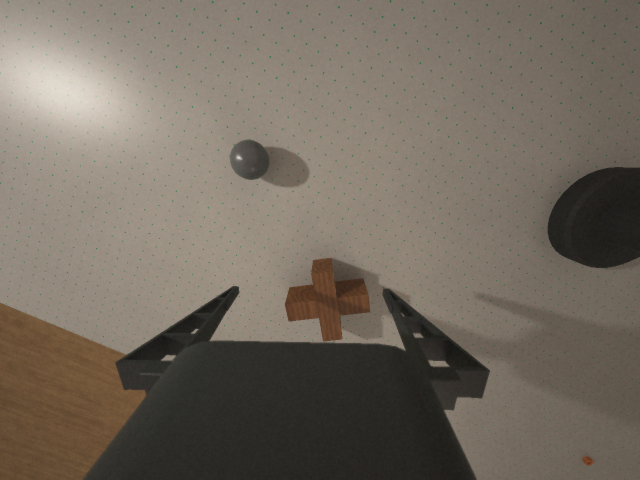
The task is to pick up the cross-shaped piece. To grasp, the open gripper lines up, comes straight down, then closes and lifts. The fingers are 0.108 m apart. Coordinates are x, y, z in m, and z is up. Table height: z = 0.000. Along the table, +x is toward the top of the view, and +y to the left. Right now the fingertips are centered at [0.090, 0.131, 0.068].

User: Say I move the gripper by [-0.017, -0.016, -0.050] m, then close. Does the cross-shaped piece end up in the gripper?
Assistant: Yes.
